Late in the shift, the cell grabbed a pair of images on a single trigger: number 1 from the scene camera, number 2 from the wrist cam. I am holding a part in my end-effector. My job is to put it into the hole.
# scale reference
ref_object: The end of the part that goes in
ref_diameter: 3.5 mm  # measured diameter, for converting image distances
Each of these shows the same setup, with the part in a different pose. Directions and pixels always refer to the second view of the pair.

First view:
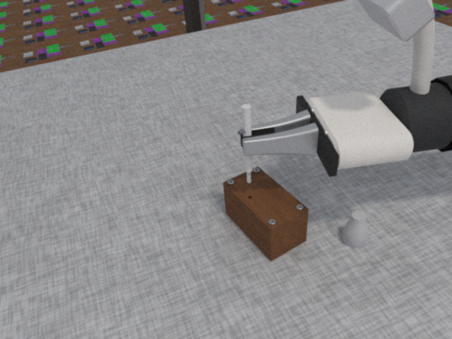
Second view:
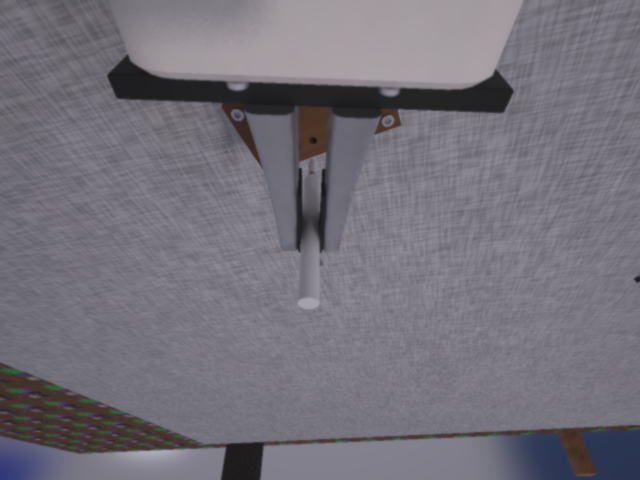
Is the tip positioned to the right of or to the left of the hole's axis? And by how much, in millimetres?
0 mm

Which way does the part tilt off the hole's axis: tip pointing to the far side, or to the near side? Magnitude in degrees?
0°

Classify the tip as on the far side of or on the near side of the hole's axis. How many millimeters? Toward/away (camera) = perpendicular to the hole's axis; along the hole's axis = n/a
0 mm

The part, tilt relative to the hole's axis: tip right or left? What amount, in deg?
0°
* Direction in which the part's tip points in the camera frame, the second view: [0.00, -0.76, 0.65]
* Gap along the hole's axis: 18 mm

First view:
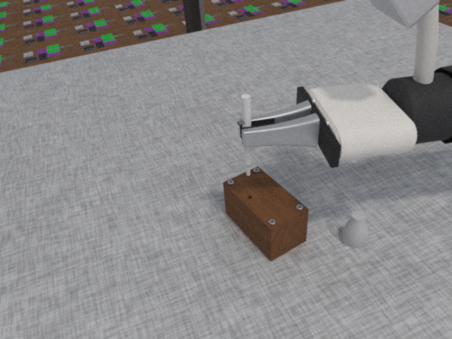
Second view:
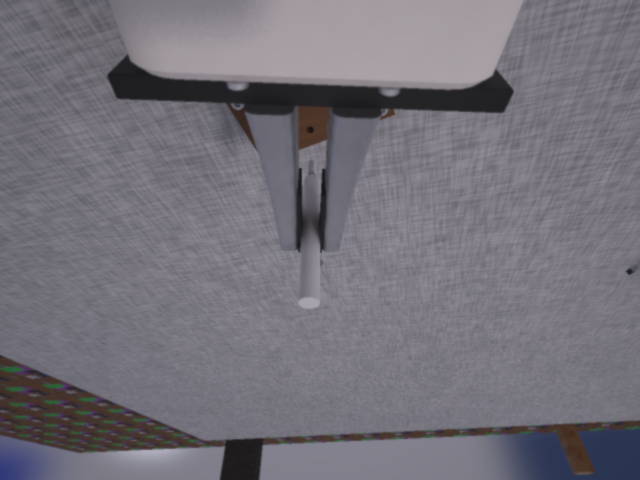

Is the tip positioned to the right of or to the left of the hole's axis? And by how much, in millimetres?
Right, 1 mm

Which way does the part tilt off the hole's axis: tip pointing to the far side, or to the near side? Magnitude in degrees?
0°

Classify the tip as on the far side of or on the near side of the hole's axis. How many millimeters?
Far side, 1 mm

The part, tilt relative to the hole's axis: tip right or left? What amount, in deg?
0°
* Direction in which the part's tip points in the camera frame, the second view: [0.00, -0.75, 0.66]
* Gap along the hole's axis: 27 mm

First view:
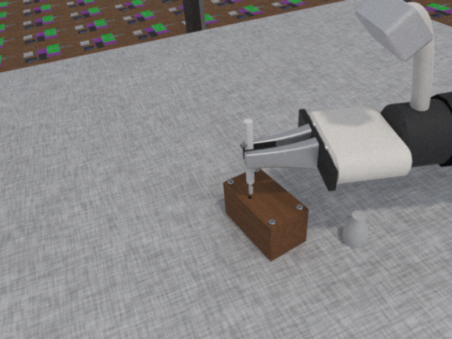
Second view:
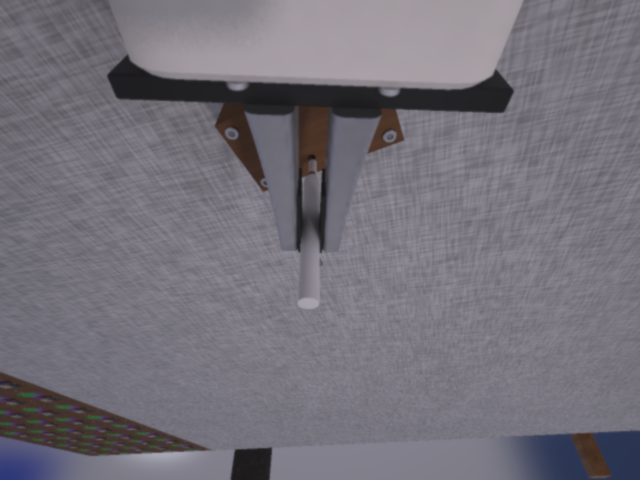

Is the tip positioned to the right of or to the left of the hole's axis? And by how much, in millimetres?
Right, 1 mm

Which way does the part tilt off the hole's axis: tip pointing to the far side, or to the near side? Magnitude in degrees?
0°

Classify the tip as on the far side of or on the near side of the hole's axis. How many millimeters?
Near side, 1 mm

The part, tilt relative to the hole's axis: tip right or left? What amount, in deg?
0°
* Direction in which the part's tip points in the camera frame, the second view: [0.00, -0.76, 0.65]
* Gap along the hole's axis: 5 mm

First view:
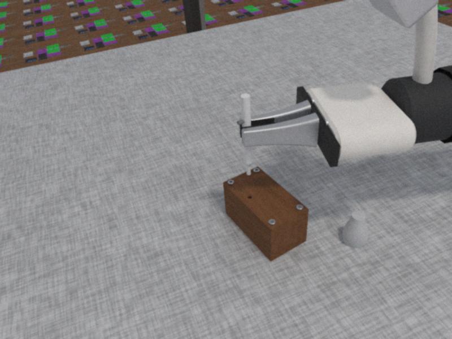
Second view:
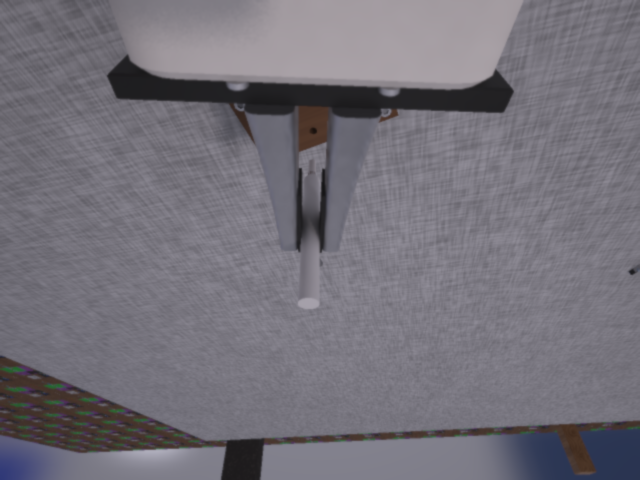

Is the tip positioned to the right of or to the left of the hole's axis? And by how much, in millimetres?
0 mm

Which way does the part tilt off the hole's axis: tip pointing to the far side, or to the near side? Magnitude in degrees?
0°

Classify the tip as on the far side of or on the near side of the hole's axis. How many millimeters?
0 mm

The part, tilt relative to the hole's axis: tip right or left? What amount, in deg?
0°
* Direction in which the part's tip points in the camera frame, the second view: [0.00, -0.76, 0.65]
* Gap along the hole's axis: 27 mm

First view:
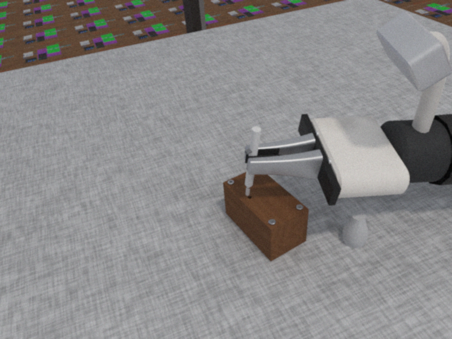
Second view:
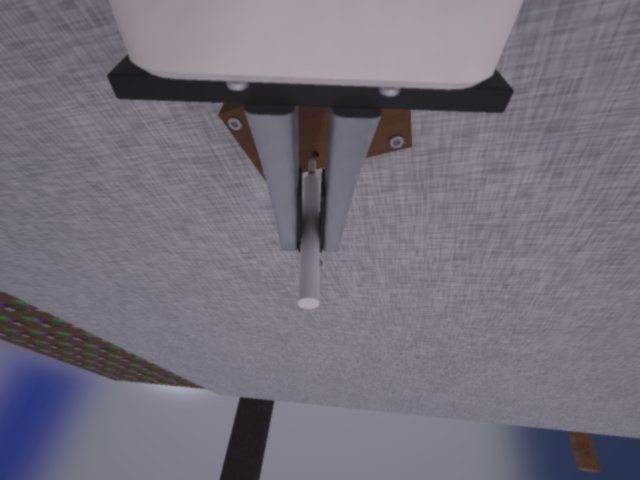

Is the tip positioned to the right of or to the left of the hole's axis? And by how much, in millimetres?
0 mm

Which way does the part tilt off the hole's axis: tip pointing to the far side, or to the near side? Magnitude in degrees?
Far side, 7°

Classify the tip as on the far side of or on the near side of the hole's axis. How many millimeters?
Far side, 2 mm

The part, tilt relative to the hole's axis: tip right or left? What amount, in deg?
Left, 6°
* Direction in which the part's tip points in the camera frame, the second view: [0.00, -0.76, 0.65]
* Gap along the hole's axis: 3 mm

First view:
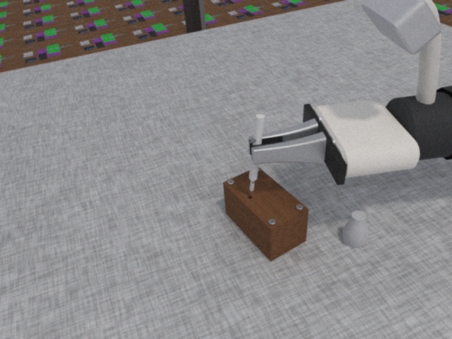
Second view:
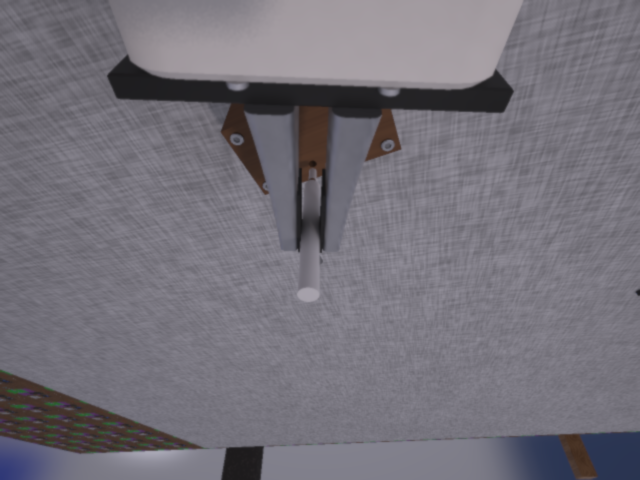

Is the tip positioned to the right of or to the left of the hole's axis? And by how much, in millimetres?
0 mm

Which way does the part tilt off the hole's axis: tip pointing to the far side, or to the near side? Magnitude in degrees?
Far side, 7°

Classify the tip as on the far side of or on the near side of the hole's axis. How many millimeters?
Near side, 2 mm
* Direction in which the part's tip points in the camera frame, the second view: [0.00, -0.67, 0.74]
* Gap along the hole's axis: 8 mm
